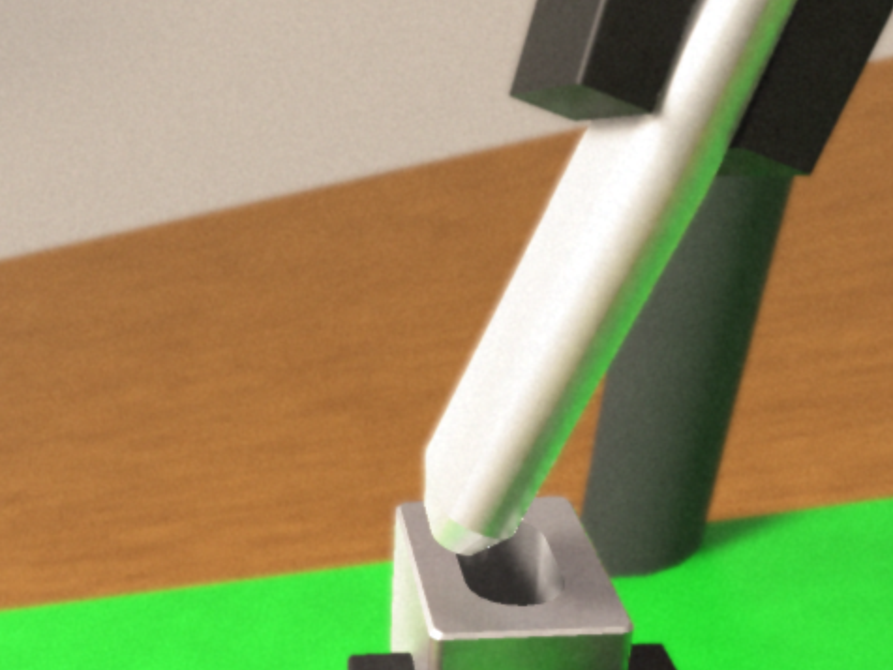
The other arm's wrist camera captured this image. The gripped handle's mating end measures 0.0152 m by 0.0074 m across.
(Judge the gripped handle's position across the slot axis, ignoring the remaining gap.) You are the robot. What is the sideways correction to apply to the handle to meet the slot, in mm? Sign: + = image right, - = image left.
+5.3 mm

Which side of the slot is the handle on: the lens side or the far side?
the lens side

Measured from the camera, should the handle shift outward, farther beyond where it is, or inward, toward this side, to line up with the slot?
Outward

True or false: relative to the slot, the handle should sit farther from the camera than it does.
True

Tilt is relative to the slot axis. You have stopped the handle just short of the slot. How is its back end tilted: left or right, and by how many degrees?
Right, 22°
